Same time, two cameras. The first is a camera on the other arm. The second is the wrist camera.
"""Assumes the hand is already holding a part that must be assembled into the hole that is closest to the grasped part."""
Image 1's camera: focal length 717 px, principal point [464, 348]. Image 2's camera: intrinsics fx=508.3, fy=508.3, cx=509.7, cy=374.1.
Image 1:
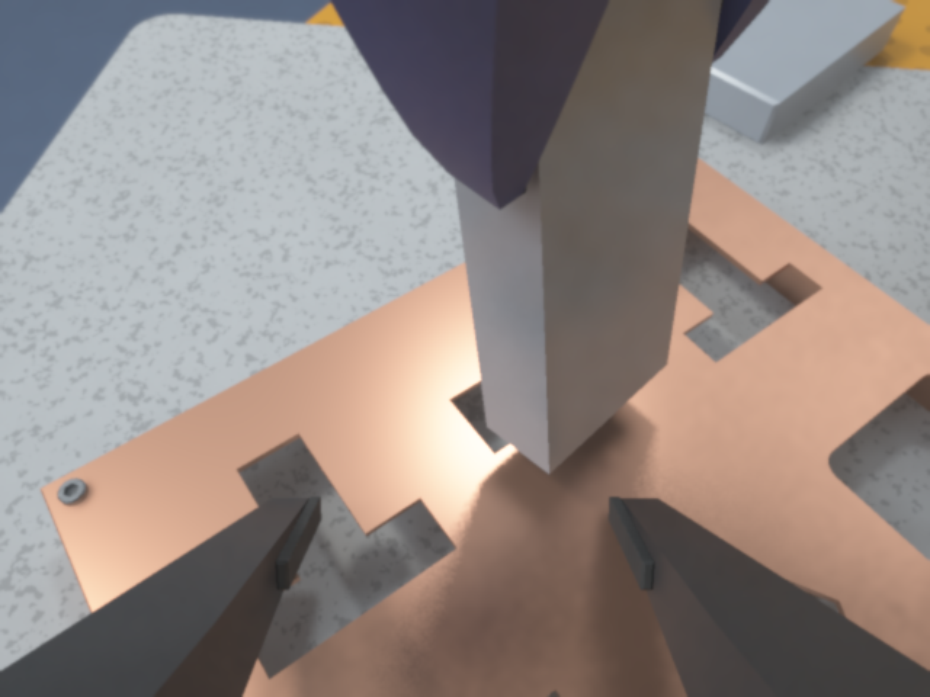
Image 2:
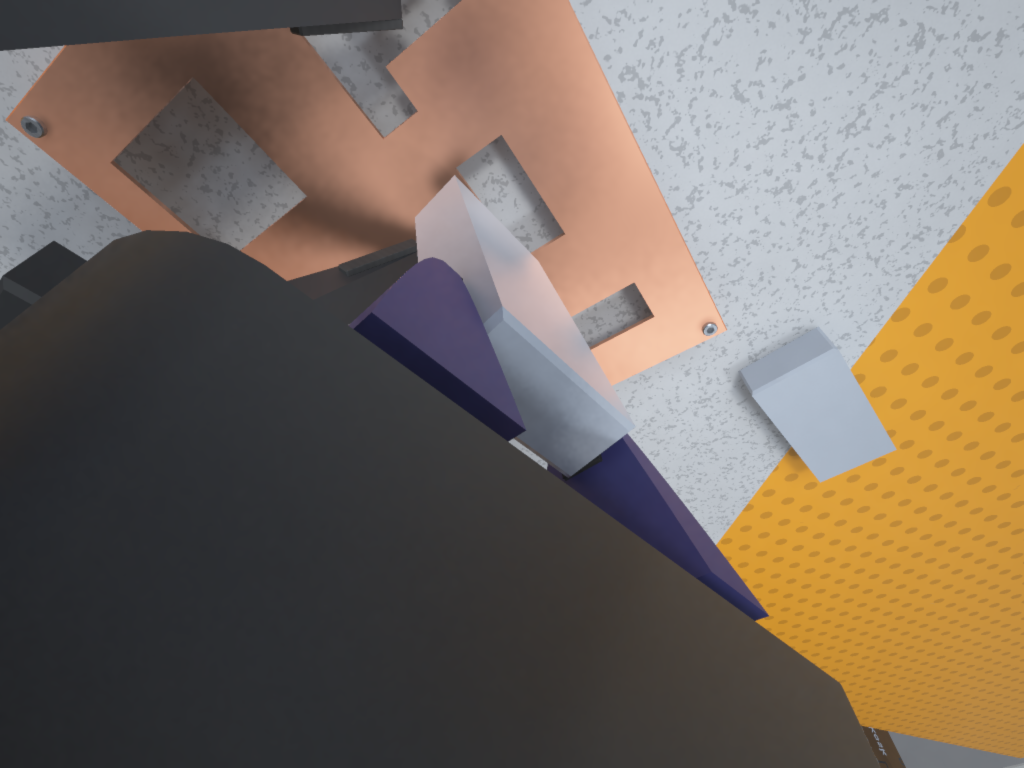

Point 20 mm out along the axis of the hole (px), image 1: [545, 331]
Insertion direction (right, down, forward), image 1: [-0.01, 0.58, 0.81]

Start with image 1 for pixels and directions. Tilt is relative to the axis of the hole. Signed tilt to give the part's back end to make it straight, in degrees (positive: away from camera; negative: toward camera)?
-6°
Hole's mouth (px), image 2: [512, 202]
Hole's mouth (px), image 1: [536, 384]
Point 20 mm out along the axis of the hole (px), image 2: [515, 230]
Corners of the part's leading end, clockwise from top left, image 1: [495, 430], [605, 337], [658, 368], [548, 470]

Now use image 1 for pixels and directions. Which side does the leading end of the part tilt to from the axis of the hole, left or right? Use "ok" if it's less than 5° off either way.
Right

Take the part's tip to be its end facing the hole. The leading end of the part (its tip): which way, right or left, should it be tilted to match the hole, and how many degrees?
Left, 8°
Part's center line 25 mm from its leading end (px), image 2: [490, 270]

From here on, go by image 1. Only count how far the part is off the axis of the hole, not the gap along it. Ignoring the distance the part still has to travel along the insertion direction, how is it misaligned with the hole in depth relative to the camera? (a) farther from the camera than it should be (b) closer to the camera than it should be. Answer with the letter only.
b

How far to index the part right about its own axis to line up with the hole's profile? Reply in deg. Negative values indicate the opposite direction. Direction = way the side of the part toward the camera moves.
-8

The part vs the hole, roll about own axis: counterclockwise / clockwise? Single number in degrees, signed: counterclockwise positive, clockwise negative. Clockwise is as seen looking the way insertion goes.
8
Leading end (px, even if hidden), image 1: [579, 398]
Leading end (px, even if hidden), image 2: [478, 238]
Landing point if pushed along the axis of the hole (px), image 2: [479, 223]
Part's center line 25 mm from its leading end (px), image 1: [580, 310]
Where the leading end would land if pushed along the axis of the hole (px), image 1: [572, 425]

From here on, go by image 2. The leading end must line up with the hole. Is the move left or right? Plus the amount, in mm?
10.7 mm right

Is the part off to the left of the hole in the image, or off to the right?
It's off to the left.

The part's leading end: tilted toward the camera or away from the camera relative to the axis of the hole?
Away

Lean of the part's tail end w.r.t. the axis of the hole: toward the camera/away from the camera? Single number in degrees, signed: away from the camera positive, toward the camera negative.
-6
